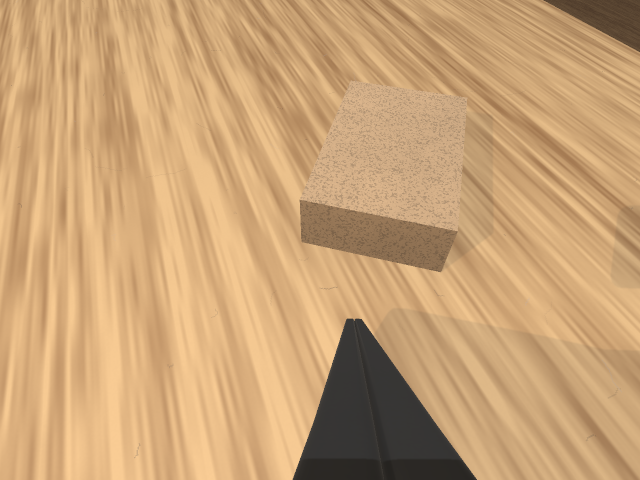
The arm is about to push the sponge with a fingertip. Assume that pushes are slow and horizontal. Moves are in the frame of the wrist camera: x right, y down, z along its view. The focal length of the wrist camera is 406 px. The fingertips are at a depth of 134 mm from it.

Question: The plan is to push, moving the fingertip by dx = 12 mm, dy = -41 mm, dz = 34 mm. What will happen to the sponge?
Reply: It slides along with almost no turn.

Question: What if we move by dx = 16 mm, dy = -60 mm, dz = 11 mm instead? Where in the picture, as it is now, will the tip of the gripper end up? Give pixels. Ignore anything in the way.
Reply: (396, 158)

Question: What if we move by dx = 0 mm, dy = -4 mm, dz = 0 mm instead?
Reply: (353, 320)
